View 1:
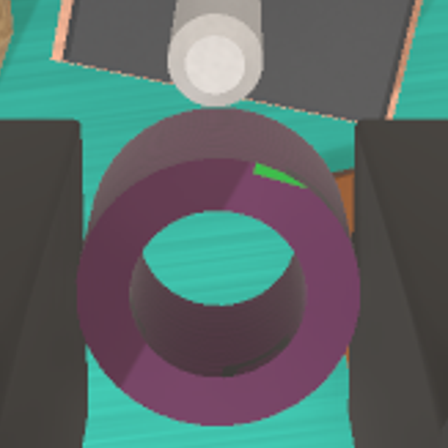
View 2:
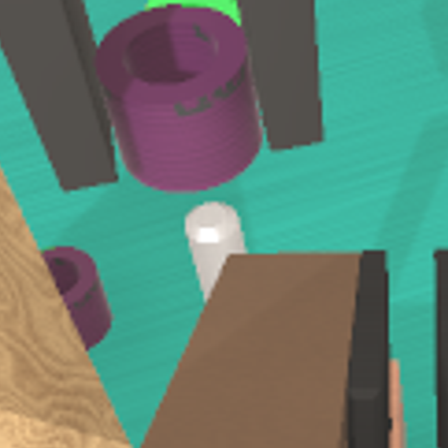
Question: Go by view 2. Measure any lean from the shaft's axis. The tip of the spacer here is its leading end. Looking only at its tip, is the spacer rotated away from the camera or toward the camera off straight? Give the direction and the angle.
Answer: Toward the camera, 2°
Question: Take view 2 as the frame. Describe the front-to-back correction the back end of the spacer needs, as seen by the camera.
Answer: Leaning toward the camera
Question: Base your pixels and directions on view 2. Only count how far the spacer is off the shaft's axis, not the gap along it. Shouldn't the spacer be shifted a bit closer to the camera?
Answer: No
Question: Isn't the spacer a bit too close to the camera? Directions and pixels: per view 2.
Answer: Yes
